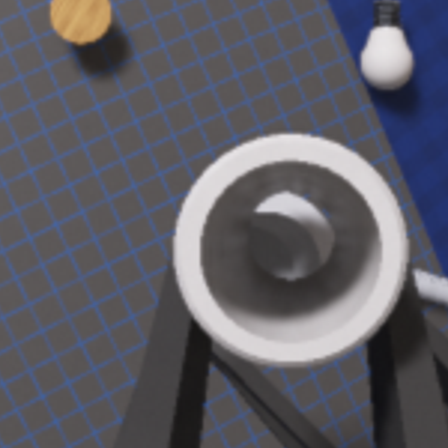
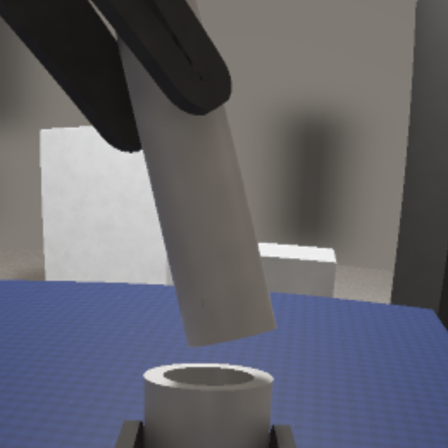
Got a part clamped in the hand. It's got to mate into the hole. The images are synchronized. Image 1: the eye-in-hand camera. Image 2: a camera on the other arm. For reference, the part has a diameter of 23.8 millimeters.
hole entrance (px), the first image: (268, 265)
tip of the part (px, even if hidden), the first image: (291, 235)
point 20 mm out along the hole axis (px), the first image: (288, 256)
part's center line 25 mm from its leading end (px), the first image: (291, 237)
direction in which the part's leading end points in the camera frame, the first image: [0.01, -0.05, 1.00]
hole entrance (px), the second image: (208, 375)
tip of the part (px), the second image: (232, 336)
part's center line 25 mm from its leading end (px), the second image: (211, 244)
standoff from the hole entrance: 10.2 mm
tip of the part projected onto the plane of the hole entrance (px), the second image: (230, 374)
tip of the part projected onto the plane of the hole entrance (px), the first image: (280, 240)
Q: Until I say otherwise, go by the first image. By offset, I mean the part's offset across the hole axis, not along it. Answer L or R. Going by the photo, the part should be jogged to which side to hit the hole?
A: L
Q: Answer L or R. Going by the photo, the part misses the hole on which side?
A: R
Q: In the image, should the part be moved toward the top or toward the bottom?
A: Bottom
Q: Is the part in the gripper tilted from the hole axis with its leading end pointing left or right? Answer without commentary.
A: right
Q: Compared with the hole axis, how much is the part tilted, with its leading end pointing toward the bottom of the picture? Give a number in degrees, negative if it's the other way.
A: -8
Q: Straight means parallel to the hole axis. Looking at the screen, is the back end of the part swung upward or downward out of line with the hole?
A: downward
